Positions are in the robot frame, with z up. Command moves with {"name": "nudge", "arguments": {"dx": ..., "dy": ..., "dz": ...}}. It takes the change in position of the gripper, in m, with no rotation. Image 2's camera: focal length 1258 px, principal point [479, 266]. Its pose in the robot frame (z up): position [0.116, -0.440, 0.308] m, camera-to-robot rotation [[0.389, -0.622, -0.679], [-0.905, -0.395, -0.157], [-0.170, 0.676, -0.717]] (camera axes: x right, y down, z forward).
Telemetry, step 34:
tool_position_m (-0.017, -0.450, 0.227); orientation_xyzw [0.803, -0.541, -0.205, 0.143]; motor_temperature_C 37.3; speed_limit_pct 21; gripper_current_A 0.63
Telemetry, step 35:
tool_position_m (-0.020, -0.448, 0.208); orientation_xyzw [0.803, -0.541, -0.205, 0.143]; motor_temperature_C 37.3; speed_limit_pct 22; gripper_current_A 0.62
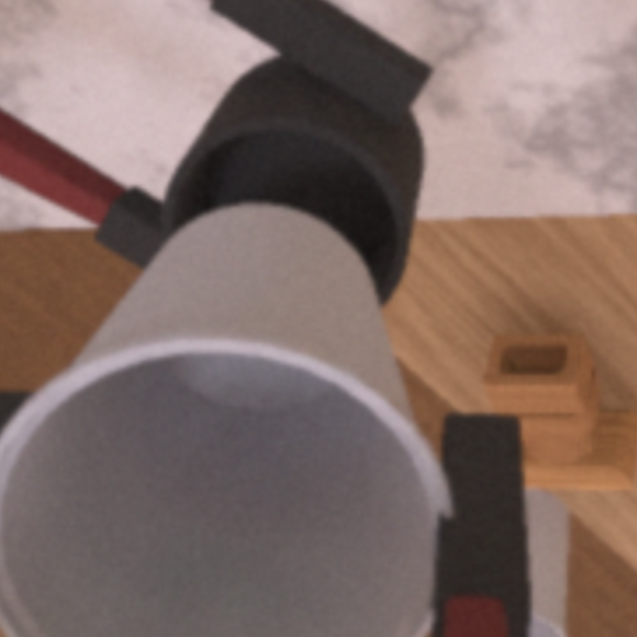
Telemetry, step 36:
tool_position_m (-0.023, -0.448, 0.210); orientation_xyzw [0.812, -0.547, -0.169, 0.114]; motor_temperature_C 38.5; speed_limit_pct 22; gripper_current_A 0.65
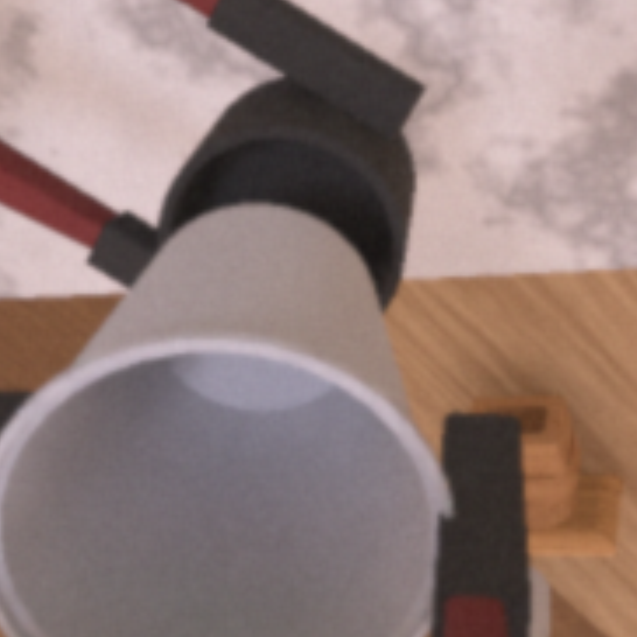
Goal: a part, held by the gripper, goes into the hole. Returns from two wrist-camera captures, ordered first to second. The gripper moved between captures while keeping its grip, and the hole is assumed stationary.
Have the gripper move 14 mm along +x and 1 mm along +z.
{"name": "nudge", "arguments": {"dx": 0.014, "dy": 0.000, "dz": 0.001}}
